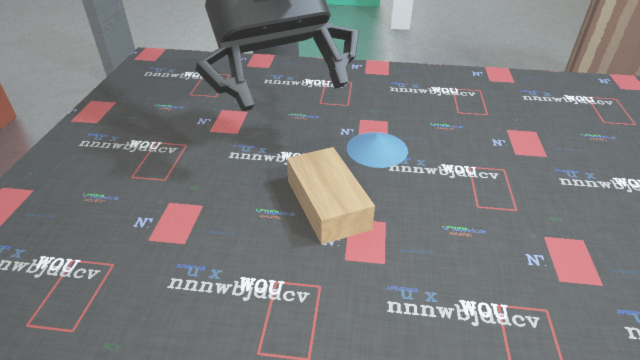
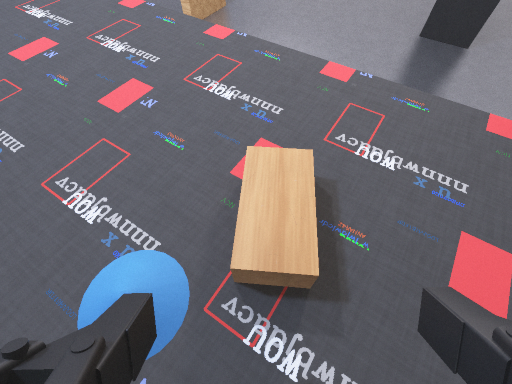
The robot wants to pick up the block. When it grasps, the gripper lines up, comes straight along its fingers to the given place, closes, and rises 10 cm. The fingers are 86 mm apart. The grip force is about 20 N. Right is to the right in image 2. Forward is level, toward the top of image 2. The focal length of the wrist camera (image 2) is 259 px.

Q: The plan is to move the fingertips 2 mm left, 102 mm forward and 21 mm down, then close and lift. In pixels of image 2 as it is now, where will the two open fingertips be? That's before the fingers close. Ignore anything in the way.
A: (199, 136) and (340, 133)

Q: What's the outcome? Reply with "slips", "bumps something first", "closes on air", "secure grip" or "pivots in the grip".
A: closes on air

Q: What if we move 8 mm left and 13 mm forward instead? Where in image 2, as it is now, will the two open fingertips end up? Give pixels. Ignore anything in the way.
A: (140, 274) and (384, 269)

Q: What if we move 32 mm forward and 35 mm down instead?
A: (191, 255) and (361, 252)
